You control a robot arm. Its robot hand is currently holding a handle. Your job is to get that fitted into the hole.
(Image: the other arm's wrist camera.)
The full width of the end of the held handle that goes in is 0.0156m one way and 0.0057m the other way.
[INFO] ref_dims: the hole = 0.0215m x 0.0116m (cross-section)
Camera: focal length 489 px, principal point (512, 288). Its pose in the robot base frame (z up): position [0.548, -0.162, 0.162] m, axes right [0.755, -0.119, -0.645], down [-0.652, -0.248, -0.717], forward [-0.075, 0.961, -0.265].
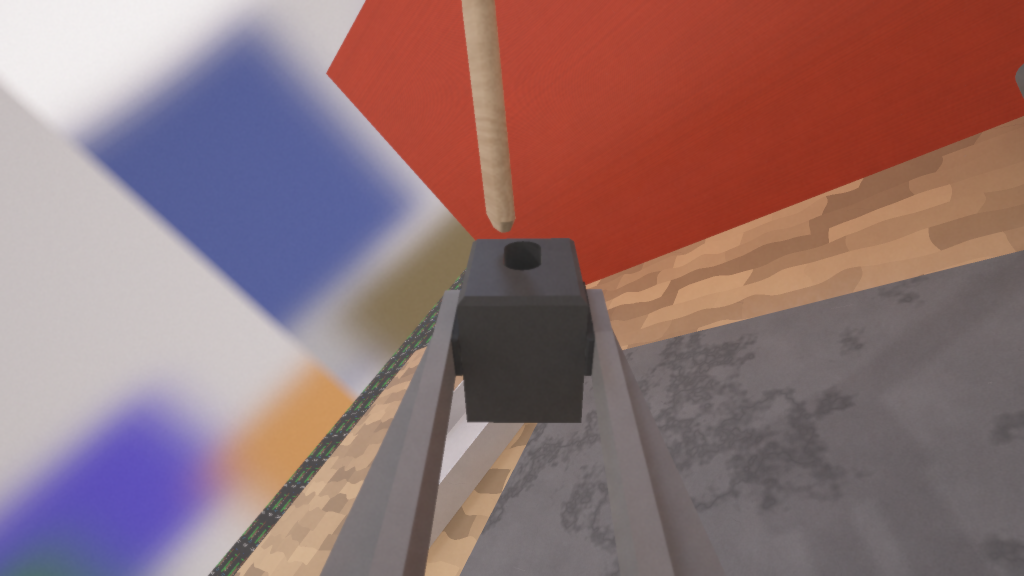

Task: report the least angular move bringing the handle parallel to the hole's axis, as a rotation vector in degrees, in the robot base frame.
[5, 3, -3]
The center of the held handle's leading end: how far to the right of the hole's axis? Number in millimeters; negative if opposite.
-6.2
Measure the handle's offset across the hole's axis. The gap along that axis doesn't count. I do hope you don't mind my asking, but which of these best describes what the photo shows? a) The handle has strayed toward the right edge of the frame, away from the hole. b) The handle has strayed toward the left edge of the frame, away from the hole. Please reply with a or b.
b
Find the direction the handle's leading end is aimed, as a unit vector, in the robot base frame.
[-0.55, 0.14, -0.82]
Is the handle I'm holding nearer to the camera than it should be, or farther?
It's farther than it should be.
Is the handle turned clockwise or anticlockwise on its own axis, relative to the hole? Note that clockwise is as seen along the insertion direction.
anticlockwise
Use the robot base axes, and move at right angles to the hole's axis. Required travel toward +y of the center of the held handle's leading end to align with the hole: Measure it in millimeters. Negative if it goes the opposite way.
-7.4
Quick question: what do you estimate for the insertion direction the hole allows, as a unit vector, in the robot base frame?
[-0.59, 0.23, -0.77]
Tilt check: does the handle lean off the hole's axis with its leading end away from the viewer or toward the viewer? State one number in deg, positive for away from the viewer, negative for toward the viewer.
-5
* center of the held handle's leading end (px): (501, 228)
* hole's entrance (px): (522, 254)
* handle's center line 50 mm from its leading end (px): (482, 50)
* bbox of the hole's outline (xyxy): [503, 241, 541, 270]
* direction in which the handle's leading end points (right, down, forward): [0.09, 0.91, 0.39]
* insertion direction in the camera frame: [0.02, 0.88, 0.47]
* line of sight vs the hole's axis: 66°
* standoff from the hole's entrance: 6.0 mm
